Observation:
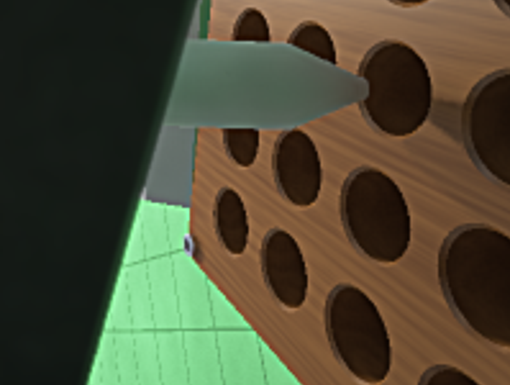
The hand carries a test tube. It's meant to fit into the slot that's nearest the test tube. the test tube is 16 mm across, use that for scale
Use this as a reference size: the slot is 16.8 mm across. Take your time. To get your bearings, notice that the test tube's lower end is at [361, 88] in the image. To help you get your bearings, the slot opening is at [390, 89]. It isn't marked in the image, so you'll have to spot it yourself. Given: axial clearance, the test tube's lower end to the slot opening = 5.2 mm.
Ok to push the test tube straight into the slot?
Yes. It's lined up and straight, so guide it straight in.
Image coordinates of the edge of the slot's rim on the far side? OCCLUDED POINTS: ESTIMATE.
[358, 88]
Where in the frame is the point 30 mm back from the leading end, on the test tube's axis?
[198, 83]
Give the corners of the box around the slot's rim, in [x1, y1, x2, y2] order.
[358, 43, 428, 135]
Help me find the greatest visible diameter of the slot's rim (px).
92 px
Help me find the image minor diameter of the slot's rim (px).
69 px
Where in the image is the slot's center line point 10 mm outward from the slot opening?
[336, 87]
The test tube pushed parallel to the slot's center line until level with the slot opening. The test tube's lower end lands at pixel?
[390, 89]
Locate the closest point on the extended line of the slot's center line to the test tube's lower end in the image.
[362, 88]
